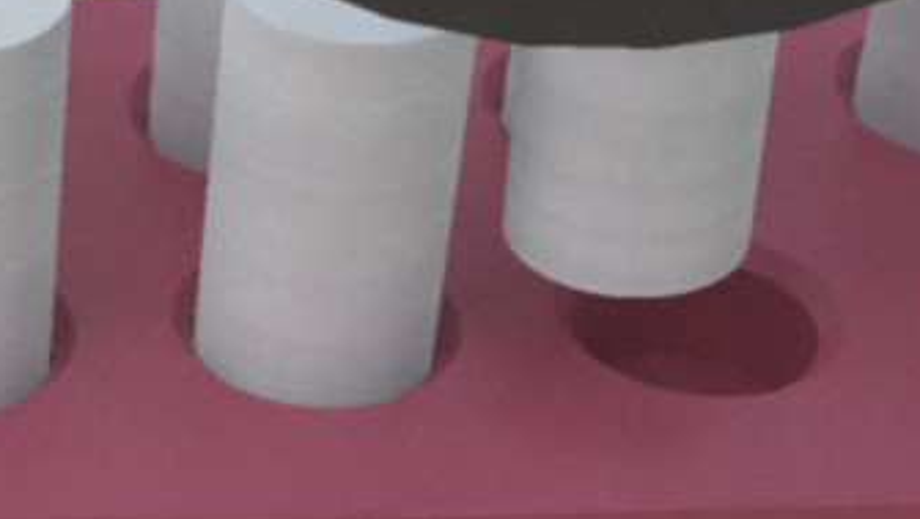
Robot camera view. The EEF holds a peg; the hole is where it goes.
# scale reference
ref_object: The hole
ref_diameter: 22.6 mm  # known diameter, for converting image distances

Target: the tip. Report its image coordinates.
[625, 229]
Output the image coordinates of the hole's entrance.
[698, 309]
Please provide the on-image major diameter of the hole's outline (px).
250 px
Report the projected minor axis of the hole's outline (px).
139 px
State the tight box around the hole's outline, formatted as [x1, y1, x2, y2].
[575, 240, 822, 383]
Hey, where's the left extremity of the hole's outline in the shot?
[575, 290]
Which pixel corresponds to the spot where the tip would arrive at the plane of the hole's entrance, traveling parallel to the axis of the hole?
[611, 310]
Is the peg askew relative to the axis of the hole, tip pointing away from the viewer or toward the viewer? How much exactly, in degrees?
Toward, 1.0 degrees
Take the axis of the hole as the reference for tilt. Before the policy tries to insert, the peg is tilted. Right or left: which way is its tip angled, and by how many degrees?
Right, 2.7 degrees
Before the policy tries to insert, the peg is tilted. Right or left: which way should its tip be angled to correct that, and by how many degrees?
Left, 2.7 degrees
